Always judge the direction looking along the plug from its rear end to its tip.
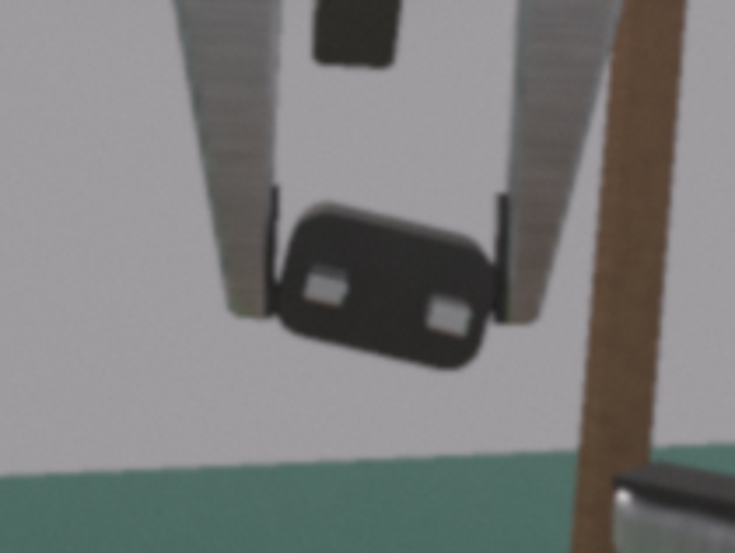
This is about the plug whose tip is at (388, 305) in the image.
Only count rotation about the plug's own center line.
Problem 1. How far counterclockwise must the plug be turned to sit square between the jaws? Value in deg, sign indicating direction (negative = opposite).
-11.5
